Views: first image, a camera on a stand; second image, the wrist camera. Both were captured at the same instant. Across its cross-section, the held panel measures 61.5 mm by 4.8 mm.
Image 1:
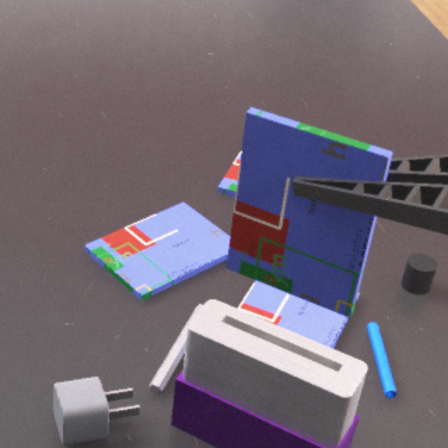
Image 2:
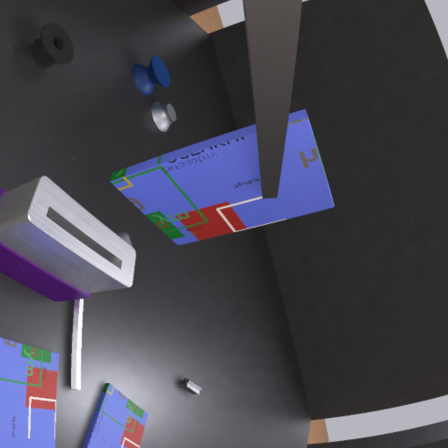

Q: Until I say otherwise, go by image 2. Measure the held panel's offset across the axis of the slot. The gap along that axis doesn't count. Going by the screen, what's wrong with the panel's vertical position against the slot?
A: It's high

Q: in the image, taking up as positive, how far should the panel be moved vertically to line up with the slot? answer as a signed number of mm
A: -6 mm

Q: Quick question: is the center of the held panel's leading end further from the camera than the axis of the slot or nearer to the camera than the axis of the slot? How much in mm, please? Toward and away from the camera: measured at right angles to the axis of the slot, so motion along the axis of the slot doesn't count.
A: further, 4 mm

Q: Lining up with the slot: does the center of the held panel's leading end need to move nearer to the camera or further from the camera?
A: nearer
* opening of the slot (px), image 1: (280, 342)
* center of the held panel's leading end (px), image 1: (287, 289)
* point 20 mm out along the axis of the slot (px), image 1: (286, 312)
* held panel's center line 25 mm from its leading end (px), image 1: (295, 248)
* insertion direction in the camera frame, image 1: [0.00, 0.80, 0.61]
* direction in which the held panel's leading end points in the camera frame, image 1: [0.01, 0.79, 0.61]
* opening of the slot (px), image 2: (87, 241)
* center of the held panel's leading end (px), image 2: (147, 213)
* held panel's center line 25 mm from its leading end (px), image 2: (192, 201)
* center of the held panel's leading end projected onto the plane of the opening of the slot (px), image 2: (89, 229)
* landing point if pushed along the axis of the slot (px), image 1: (276, 351)
